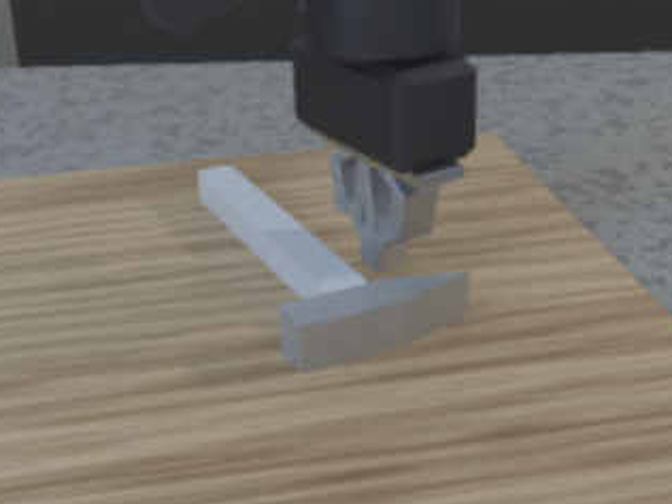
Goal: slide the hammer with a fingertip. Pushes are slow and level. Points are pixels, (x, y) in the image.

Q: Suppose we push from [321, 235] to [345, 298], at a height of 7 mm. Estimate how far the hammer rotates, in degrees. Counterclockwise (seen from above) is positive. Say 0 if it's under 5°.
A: 24
